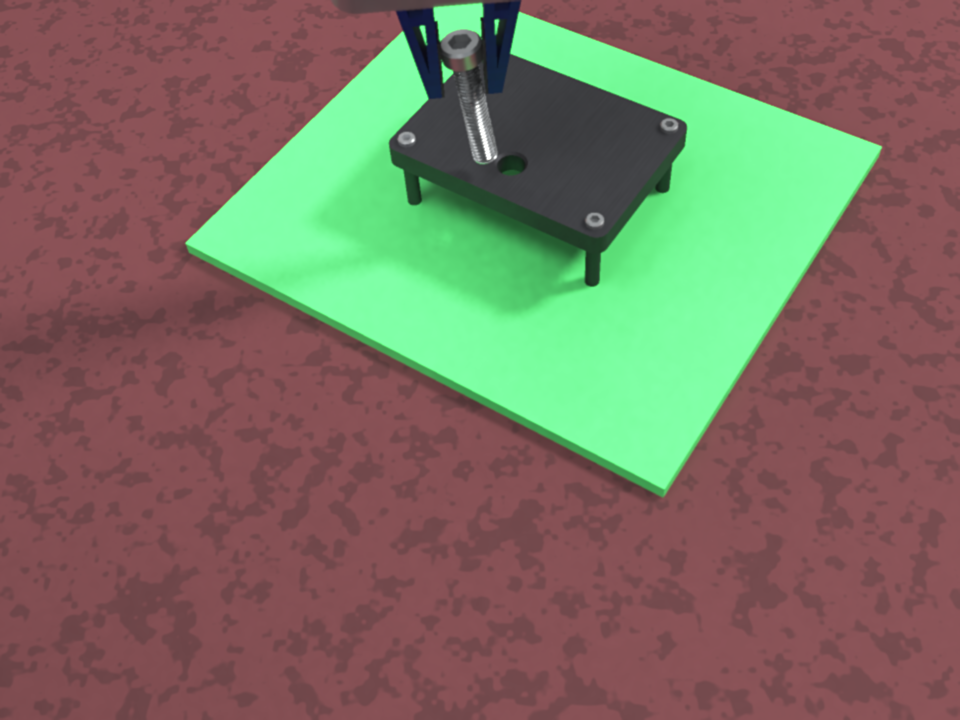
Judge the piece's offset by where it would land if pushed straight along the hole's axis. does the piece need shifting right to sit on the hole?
yes
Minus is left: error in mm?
-8 mm
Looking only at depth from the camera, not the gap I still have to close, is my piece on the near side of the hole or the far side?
It's on the near side.
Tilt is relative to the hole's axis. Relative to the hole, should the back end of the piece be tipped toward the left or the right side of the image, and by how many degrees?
Toward the right side, 7 degrees
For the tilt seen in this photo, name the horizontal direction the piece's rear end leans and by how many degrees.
Left, 7°
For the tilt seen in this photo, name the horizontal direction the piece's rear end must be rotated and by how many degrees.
Right, 7°
